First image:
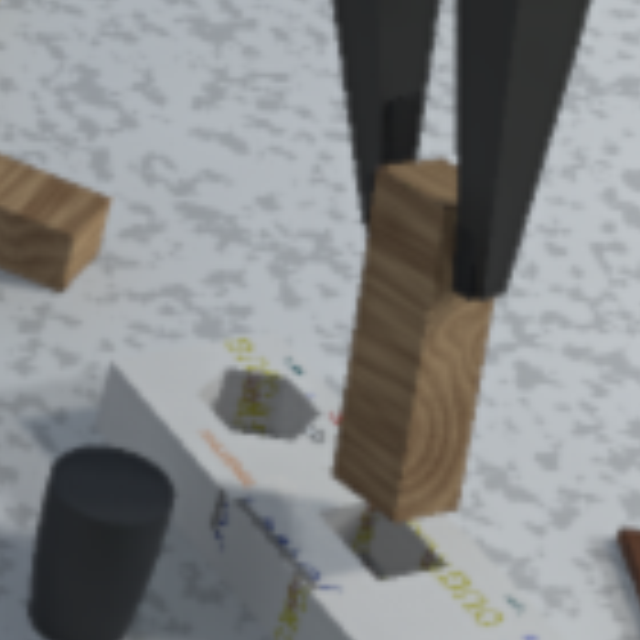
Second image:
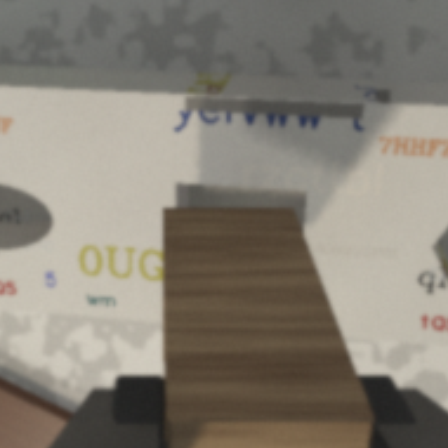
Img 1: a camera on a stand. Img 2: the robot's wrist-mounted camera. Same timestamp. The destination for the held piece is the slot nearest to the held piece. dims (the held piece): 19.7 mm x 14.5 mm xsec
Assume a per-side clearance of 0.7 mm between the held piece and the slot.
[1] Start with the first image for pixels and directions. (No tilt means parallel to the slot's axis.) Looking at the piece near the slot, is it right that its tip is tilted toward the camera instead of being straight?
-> Yes
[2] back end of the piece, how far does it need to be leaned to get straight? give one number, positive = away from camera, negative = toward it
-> -8°
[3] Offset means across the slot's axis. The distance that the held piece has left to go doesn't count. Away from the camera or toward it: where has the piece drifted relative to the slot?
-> Toward it
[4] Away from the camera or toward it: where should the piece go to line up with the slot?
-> Away from it
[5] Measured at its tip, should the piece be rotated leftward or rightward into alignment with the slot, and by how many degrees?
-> Leftward, 8°
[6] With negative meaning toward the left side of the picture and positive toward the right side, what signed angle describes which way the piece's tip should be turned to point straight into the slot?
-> -8°
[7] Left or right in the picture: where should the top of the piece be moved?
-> Right
